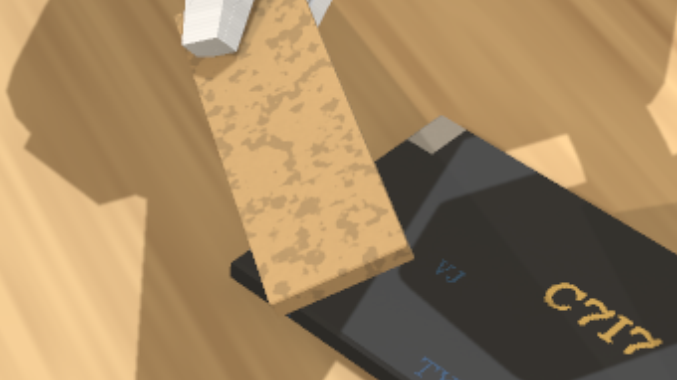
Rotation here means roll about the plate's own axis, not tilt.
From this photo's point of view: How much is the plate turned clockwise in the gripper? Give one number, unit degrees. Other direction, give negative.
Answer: 19.8

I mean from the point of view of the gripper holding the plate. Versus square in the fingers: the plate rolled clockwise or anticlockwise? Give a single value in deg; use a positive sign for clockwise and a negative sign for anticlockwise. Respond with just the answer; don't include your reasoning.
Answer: -19.8

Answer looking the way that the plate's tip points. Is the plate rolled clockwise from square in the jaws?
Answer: No

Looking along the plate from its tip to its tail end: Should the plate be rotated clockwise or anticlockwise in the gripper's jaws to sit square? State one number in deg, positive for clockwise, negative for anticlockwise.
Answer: -19.8
